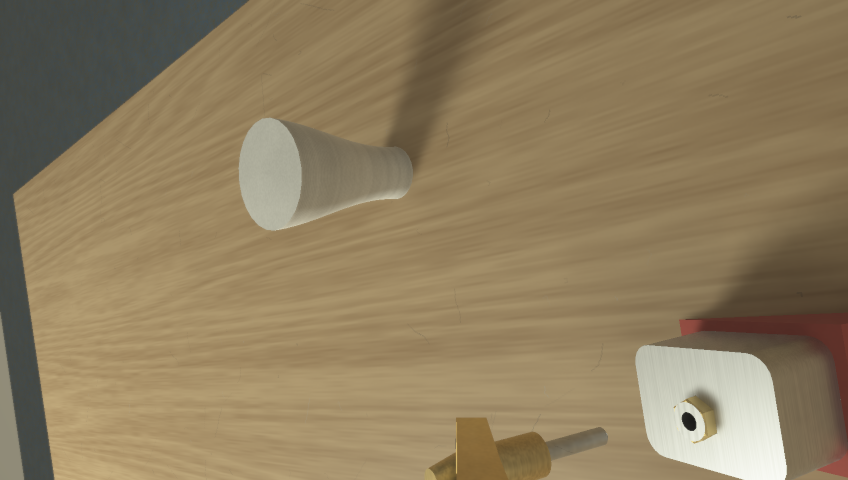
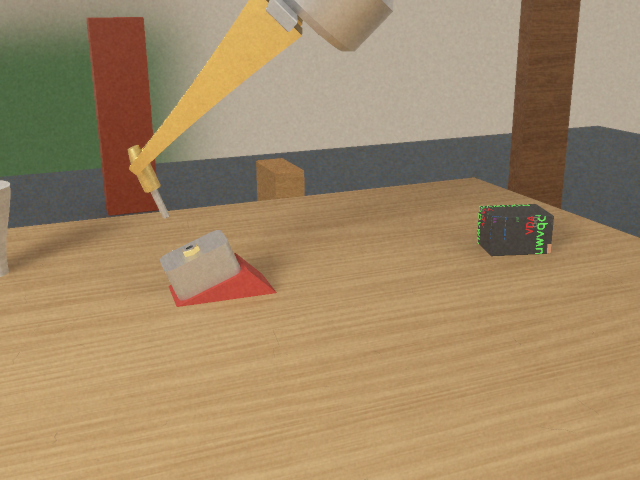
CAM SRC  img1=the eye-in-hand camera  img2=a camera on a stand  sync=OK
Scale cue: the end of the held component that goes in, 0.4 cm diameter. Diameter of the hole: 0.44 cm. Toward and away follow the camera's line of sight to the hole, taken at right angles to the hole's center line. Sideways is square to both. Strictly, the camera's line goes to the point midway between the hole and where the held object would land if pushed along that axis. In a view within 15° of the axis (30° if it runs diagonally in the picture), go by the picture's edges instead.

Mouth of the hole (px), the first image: [689, 421]
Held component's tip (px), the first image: [603, 435]
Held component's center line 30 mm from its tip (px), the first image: [489, 468]
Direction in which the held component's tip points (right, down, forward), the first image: [0.90, -0.09, 0.43]
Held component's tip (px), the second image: [166, 217]
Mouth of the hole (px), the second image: [189, 247]
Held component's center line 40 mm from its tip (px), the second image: [135, 152]
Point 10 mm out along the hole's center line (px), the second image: [182, 232]
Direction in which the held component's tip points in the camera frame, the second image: [0.35, 0.87, 0.36]
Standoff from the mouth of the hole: 21.8 mm
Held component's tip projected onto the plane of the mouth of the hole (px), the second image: [182, 249]
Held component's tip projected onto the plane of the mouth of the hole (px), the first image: [675, 412]
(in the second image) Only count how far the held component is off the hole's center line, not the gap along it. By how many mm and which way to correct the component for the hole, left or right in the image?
3.9 mm right
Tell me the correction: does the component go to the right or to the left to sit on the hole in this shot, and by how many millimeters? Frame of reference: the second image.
To the right, 3.9 millimeters
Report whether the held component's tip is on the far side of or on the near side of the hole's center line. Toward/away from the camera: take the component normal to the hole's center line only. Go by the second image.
Far side
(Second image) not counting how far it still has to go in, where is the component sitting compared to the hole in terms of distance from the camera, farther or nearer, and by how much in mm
farther, 1.4 mm
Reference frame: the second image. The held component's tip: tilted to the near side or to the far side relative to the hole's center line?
Near side
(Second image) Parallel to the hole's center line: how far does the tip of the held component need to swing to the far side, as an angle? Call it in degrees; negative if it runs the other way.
+2
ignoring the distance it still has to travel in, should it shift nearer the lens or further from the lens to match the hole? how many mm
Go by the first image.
nearer the lens, 3.1 mm
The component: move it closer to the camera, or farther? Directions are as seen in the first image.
Closer
